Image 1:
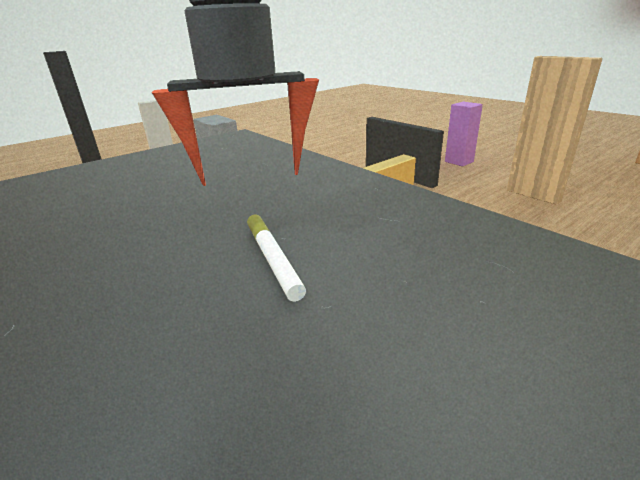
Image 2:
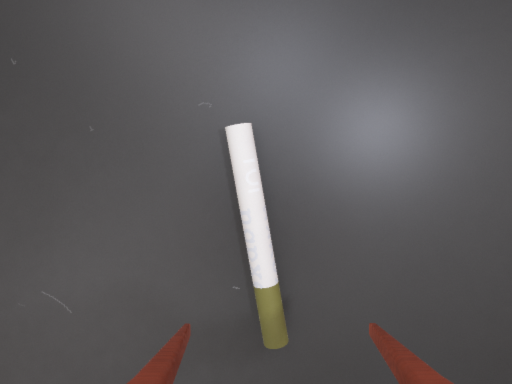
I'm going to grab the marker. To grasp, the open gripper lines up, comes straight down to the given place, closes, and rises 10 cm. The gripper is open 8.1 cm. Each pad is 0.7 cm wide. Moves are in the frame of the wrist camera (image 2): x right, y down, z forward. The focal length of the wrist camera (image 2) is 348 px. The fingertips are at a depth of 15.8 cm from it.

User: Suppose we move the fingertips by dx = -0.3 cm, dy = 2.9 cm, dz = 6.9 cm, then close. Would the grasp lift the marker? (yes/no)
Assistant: yes

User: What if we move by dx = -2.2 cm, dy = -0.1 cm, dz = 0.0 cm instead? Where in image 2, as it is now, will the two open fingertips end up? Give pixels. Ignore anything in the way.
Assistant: [141, 327] and [320, 326]
